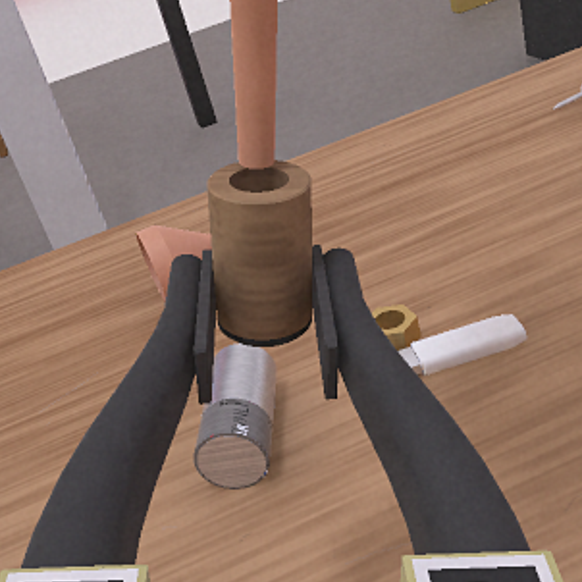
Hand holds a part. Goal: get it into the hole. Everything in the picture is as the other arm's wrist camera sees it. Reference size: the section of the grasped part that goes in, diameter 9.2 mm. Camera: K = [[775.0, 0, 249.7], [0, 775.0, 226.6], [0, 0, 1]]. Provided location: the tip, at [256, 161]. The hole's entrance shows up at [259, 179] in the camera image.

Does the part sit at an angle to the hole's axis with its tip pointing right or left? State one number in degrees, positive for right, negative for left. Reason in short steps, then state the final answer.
Tip at [256, 161]
30 mm back along its center line: [253, 11]
If it were straight, that would be at [250, 10]
The difference has a component of 3.5 px right
At about 5.45 px/mm, that's 3.5 / 5.45 = 0.6 mm
Its rear end leans asin(0.6 / 30) = 1° that way, so its tip points left
Final answer: -1
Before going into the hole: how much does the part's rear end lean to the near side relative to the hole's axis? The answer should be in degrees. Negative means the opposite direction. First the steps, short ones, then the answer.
If it were straight, the part would be seen about 67° from end-on
It's seen about 66° from end-on
Its rear end leans 67 - 66 = 1° to the near side, so its tip points to the far side
Final answer: 1
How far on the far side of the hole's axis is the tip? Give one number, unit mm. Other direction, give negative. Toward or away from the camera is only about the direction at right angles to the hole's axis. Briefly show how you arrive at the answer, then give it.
Tip at [256, 161], hole at [259, 179]
Gap along the axis ≈ 1.0 mm
Pushed straight in, it lands at [256, 165]
Its miss has a component of 13.9 px to the far side
Scale that way ≈ 2.06 px/mm
Offset = 13.9 / 2.06 = 6.7 mm
Final answer: 6.7
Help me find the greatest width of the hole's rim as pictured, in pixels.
60
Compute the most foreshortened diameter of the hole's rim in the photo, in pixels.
25
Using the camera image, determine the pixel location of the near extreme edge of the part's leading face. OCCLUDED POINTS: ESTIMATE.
[257, 168]
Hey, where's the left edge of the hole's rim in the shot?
[228, 180]
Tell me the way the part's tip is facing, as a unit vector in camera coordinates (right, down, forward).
[0.02, 0.87, 0.49]
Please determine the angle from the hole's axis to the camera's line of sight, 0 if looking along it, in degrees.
65
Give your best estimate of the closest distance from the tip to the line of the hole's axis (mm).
6.8
